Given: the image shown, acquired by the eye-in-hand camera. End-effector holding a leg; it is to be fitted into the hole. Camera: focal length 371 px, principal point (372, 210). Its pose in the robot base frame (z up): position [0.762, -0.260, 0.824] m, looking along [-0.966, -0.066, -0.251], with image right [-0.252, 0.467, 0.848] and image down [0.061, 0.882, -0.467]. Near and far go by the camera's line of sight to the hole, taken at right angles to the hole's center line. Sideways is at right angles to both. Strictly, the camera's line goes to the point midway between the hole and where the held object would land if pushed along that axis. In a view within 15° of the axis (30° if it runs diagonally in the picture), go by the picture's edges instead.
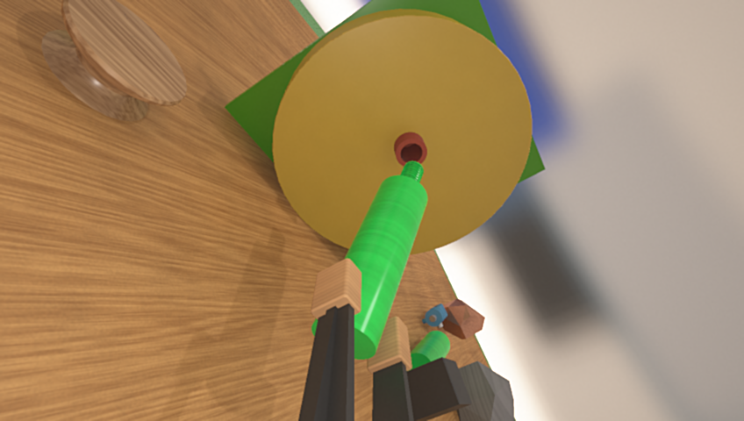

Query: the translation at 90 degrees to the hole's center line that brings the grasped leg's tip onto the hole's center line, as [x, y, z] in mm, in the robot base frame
[-0.8, 1.2, 1.2]
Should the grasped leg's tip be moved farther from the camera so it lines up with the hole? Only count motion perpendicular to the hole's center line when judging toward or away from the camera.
yes
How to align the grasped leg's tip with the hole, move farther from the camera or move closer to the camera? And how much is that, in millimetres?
farther, 1.2 mm
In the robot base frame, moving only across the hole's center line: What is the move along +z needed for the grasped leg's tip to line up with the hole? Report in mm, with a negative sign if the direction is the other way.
1.2
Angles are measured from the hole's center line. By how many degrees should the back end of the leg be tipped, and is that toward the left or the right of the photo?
23.4°, toward the right.
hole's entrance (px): (411, 153)
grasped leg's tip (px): (413, 169)
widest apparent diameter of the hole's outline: 22 px
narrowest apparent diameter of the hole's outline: 20 px
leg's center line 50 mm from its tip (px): (383, 242)
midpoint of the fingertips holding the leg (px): (364, 302)
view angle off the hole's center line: 27.4°
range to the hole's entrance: 19.6 cm
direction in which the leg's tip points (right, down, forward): [0.31, -0.64, 0.70]
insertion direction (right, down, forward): [-0.07, -0.56, 0.82]
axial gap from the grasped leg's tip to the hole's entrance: 18.5 mm
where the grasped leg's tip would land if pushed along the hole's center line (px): (408, 152)
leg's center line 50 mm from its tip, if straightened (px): (435, 233)
